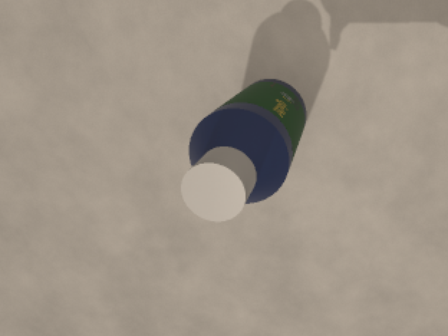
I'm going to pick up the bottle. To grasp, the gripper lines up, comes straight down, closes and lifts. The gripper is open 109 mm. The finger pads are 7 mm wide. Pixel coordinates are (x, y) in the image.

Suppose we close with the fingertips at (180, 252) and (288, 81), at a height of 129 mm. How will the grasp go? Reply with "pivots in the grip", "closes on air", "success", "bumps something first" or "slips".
success
